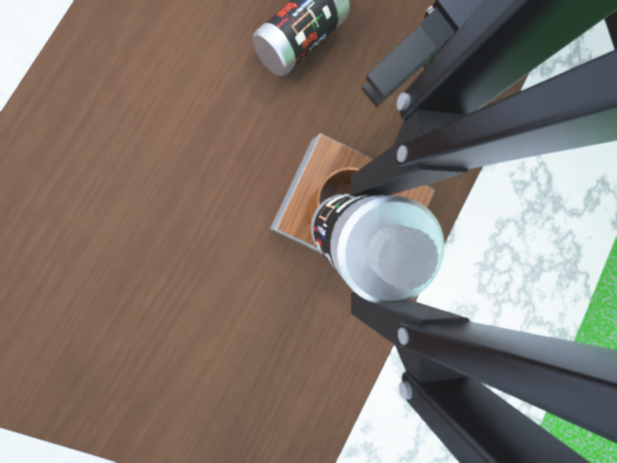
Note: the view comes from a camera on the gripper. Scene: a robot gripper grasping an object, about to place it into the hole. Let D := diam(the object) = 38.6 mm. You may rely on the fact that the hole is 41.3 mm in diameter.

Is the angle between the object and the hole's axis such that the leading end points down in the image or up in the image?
up
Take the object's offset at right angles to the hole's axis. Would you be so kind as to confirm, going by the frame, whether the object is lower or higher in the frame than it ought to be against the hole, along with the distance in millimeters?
Lower, 16.8 mm
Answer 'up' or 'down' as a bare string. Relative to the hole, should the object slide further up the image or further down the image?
up
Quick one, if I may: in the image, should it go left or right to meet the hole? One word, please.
right
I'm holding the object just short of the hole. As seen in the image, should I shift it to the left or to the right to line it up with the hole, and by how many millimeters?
To the right, 8.2 mm
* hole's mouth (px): (351, 201)
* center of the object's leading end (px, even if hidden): (342, 227)
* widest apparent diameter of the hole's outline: 65 px
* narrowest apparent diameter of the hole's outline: 63 px
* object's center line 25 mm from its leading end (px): (353, 232)
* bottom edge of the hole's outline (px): (351, 234)
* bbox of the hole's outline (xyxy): [319, 169, 382, 234]
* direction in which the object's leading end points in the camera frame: [-0.10, -0.13, 0.99]
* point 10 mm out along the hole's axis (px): (355, 199)
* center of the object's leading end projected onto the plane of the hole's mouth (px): (338, 228)
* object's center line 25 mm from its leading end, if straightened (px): (353, 224)
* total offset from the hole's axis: 18.7 mm
